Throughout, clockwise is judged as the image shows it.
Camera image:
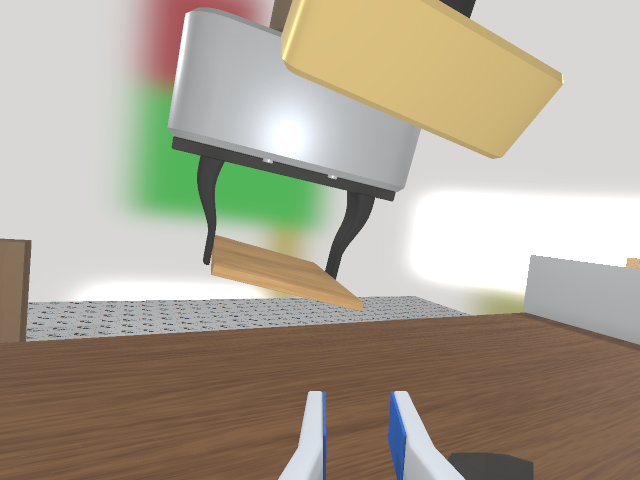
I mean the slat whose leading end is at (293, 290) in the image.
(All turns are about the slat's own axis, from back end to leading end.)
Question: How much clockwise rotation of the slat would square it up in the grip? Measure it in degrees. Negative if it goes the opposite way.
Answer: -6
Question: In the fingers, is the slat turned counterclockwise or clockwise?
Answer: clockwise
